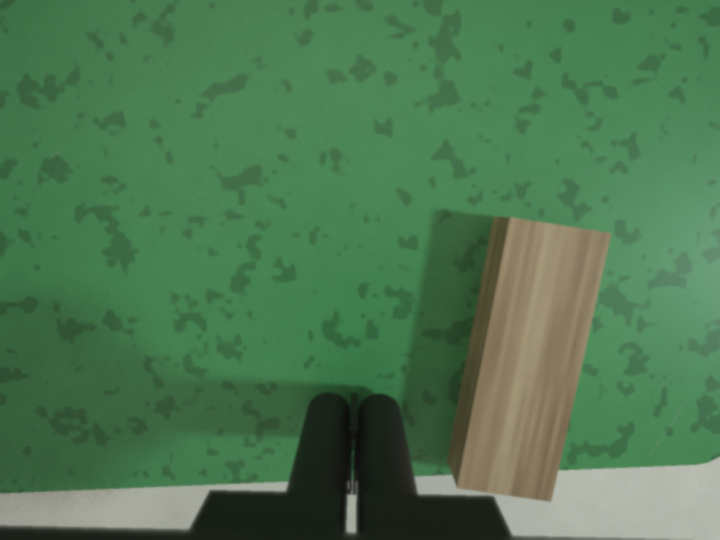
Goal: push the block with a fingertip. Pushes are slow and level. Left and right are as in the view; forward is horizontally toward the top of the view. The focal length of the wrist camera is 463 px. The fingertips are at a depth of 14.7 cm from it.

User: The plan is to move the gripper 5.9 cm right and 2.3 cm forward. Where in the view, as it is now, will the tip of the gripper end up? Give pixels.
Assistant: [541, 349]

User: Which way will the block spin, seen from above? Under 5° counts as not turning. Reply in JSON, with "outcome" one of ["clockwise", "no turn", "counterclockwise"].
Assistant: {"outcome": "counterclockwise"}
